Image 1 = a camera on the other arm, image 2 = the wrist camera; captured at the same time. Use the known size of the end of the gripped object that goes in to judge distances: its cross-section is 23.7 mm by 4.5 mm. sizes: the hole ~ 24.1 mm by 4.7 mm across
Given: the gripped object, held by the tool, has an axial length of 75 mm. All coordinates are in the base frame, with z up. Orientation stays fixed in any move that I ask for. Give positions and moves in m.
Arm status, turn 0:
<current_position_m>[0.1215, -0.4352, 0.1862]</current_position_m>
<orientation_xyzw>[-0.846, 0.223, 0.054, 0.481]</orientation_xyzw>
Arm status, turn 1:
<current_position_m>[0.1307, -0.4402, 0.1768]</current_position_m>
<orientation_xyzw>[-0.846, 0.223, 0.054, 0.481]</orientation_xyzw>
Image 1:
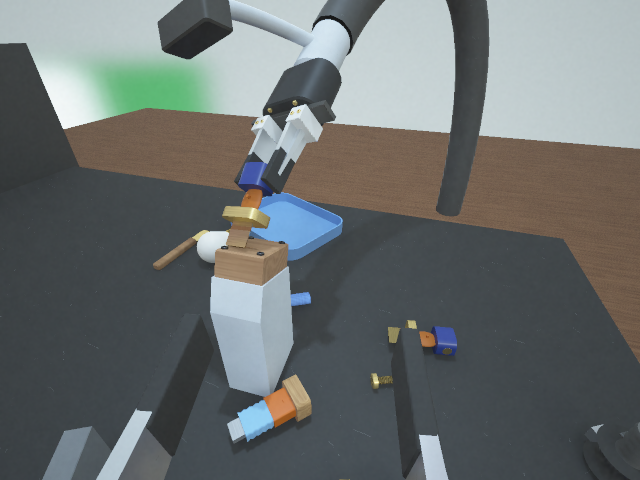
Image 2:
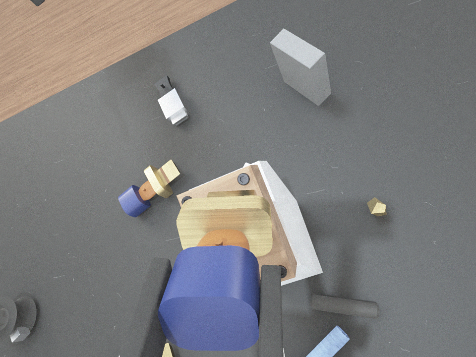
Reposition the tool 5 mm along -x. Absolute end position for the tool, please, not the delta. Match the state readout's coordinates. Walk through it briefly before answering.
Now at [0.1307, -0.4402, 0.1768]
Move by [-0.0050, 0.0000, 0.0000]
x: 0.1307 - 0.0050 = 0.1257
y: -0.4402 + 0.0000 = -0.4402
z: 0.1768 + 0.0000 = 0.1768
So: [0.1257, -0.4402, 0.1768]
